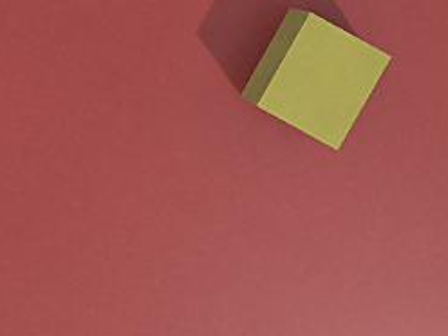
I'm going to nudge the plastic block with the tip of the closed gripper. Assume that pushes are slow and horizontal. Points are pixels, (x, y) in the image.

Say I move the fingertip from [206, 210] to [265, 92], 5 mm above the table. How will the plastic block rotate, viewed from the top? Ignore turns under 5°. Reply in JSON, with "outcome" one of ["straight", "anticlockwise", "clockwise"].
{"outcome": "clockwise"}
